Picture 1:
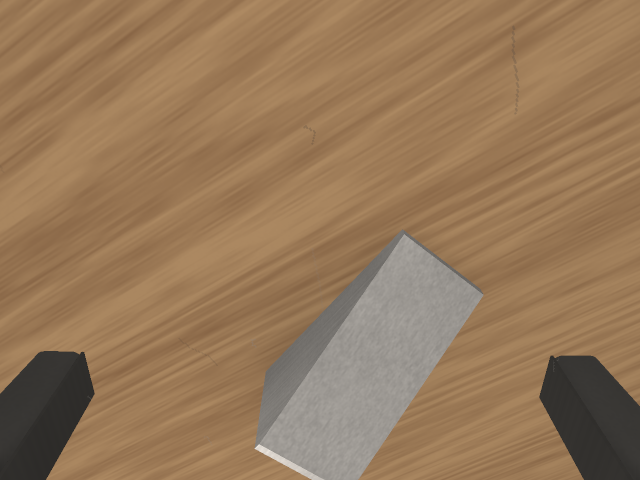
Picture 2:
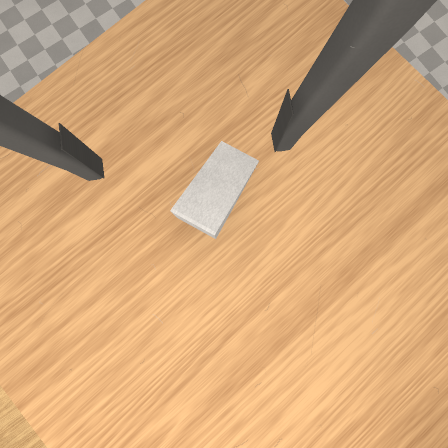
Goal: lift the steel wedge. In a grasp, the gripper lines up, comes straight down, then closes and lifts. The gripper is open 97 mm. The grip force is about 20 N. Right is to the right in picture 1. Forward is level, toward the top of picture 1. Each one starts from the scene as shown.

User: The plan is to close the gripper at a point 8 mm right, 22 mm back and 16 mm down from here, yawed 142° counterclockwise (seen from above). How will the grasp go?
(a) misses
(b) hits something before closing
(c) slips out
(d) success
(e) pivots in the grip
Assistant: d

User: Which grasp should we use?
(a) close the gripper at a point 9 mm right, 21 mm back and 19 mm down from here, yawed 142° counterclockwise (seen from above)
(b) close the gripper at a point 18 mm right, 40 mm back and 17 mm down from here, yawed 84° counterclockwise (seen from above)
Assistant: (a)

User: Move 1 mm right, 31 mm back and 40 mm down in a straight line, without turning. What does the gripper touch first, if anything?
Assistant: The table

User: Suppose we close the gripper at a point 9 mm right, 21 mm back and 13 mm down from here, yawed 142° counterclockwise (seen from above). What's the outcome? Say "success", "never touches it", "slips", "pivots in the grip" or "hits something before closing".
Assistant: success

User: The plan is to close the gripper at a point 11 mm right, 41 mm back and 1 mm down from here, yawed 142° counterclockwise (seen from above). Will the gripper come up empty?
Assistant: Yes.

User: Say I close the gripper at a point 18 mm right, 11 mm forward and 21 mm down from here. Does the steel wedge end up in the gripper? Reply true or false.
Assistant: false
